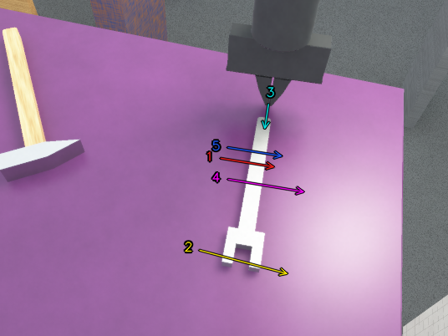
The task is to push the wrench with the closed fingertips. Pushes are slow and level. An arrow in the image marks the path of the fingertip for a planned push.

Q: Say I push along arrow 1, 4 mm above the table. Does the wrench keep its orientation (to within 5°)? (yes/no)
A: no
